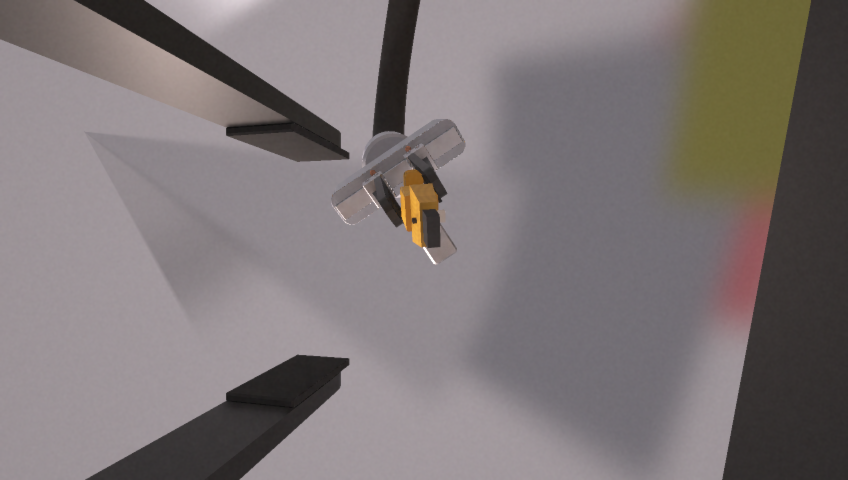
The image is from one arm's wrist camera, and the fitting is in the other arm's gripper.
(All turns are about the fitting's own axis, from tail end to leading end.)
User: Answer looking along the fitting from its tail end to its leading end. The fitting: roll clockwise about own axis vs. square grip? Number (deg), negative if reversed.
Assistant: -30

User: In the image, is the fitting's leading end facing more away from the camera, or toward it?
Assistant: Toward

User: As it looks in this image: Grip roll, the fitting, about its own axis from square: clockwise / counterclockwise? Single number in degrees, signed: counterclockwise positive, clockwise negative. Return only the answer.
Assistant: -30

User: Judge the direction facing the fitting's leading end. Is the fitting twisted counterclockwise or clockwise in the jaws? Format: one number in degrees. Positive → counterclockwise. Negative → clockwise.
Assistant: -30

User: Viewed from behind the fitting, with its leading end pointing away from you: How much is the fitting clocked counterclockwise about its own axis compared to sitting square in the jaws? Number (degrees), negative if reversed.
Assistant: 30
